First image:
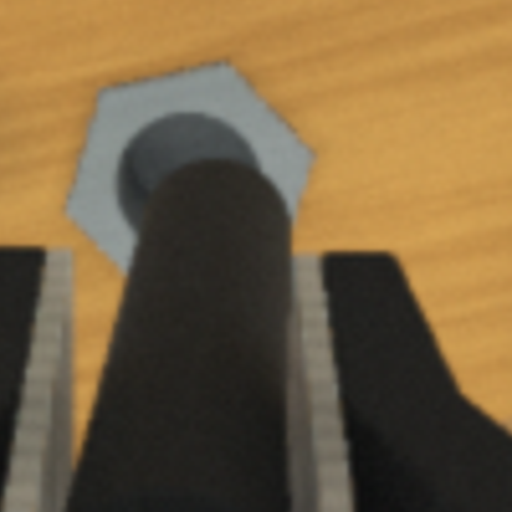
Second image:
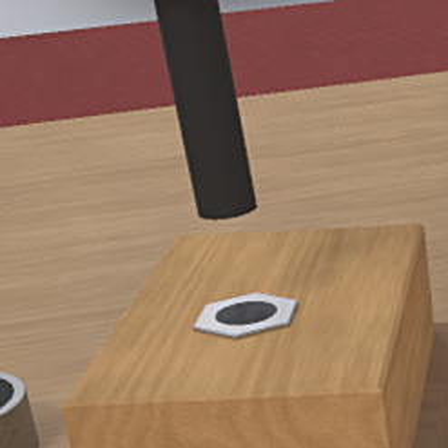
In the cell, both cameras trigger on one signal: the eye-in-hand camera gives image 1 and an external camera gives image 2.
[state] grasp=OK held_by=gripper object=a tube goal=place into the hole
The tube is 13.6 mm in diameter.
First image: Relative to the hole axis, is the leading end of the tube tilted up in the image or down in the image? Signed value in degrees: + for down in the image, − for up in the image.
-2
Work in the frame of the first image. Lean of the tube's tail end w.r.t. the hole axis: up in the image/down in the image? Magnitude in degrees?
down, 2 degrees
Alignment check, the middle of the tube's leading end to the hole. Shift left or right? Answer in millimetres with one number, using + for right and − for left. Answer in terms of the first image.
-3.6
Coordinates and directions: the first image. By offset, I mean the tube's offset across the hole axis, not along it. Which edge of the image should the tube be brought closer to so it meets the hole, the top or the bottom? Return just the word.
bottom
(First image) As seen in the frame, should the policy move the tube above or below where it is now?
Below
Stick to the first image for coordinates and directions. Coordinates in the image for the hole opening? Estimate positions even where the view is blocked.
(188, 184)
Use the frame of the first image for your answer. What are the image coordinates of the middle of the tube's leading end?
(216, 231)
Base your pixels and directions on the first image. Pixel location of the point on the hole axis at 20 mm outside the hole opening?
(180, 229)
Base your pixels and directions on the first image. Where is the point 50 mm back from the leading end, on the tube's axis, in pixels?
(190, 425)
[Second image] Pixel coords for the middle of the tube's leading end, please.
(227, 210)
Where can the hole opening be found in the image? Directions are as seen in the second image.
(246, 313)
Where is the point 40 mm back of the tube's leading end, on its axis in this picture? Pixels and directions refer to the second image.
(193, 36)
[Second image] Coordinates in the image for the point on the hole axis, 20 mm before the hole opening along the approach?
(233, 235)
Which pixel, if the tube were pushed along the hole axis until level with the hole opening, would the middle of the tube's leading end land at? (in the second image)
(245, 319)
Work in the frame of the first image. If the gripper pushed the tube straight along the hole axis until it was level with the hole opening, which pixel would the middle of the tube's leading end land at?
(223, 170)
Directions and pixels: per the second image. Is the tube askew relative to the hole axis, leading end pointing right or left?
right
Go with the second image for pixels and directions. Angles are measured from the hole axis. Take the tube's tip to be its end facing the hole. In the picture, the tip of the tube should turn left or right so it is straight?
left
